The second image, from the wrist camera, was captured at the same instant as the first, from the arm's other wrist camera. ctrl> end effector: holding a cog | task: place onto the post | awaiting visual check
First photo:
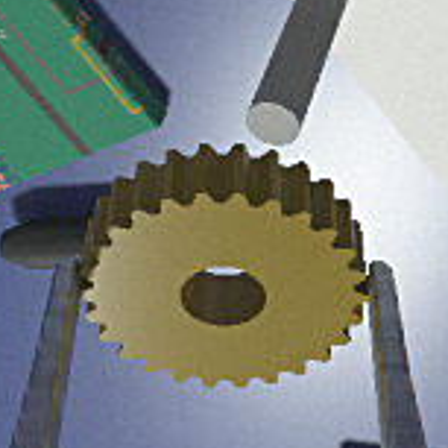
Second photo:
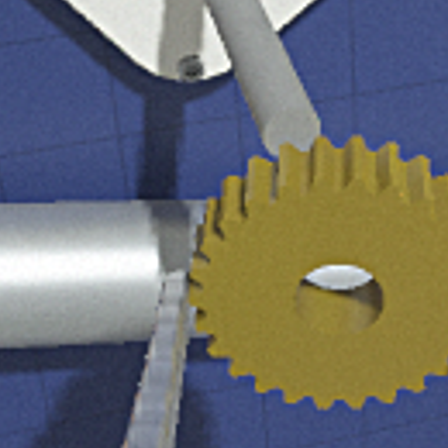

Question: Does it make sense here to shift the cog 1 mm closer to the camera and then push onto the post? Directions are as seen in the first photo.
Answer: Not yet. That move goes the wrong way. Swing the cog's back end 14 deg left and 5 deg farther from the camera, pivoting on its leading end. Move the cog 1 mm farther from the camera. Then slide it straight on.
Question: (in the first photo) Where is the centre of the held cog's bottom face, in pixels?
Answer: (224, 245)
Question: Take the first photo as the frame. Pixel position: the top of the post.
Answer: (272, 124)
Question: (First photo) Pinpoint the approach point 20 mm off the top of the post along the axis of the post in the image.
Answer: (225, 244)
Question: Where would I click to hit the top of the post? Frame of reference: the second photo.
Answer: (292, 133)
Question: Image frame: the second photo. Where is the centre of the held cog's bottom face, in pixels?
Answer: (339, 255)
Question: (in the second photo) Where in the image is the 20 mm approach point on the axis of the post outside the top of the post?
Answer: (338, 236)
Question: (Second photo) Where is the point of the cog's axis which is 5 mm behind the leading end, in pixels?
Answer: (339, 287)
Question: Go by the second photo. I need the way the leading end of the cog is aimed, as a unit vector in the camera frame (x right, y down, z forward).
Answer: [0.00, -0.58, 0.81]
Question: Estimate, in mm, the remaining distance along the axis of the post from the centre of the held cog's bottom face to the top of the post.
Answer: 21 mm
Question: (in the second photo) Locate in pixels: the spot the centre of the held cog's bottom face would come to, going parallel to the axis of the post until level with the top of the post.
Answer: (289, 143)
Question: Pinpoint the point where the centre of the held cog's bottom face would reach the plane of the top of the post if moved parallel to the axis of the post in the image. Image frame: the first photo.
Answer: (275, 116)
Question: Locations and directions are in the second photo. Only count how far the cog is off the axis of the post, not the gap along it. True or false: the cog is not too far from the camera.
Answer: False
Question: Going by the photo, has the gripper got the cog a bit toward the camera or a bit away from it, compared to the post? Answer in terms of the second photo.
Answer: A bit away from the camera, 1 mm.
